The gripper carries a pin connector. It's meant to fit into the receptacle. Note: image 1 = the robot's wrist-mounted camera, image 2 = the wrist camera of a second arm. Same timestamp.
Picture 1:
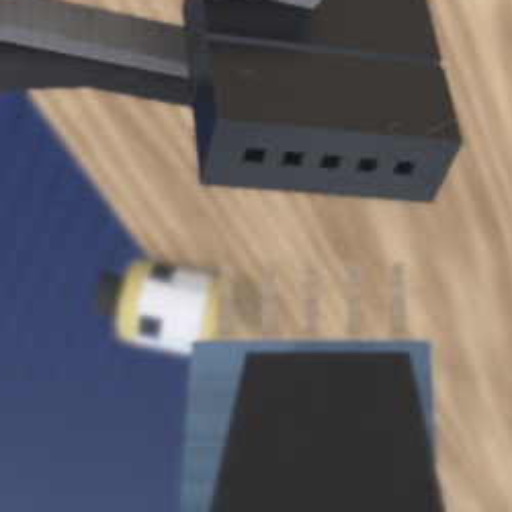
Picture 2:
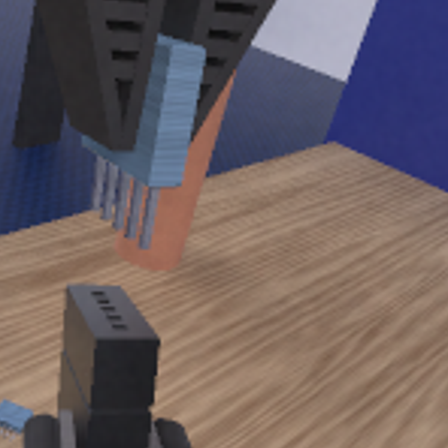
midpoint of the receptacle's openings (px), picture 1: [331, 163]
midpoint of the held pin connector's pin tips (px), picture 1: [312, 267]
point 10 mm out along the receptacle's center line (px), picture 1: [346, 251]
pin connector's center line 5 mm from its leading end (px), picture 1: [311, 316]
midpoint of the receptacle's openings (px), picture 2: [108, 309]
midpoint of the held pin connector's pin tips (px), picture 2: [117, 228]
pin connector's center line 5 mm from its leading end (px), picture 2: [123, 191]
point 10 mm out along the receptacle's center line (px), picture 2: [115, 239]
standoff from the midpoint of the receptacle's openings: 12.5 mm
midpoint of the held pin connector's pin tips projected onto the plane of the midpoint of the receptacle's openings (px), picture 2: [109, 317]
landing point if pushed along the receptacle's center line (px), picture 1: [294, 155]
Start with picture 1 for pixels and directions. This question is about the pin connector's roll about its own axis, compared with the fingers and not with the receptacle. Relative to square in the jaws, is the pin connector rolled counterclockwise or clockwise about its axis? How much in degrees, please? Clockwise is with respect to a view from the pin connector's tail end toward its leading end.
0°
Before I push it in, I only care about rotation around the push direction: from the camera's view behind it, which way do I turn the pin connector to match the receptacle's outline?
Clockwise
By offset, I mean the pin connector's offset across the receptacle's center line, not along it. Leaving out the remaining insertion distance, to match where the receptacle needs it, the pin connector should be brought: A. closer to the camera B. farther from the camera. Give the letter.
B
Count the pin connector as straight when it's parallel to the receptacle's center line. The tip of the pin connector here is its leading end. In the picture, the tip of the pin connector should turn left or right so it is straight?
left
